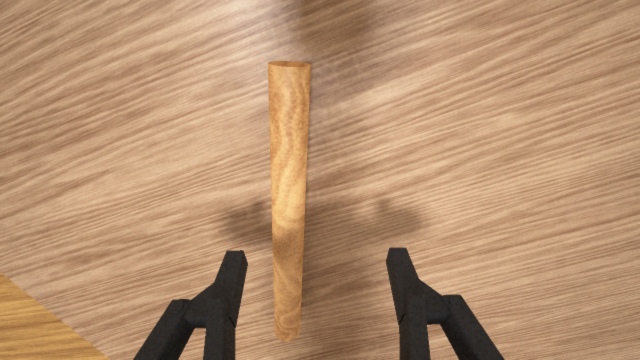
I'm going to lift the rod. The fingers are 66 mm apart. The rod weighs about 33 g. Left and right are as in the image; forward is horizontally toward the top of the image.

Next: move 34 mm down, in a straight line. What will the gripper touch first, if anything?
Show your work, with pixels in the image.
Path of the gripper's tip: [316, 256] to [316, 213]
Height above the table: 48 mm to 13 mm
Nothing is in the way.
Answer: Nothing

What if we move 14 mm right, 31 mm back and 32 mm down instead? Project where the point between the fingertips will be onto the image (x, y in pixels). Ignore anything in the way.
[340, 256]

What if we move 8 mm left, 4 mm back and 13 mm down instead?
[301, 243]

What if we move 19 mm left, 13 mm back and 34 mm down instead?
[285, 231]

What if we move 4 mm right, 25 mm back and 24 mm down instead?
[324, 259]

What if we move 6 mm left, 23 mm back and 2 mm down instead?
[305, 287]

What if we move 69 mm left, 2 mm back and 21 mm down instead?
[186, 231]
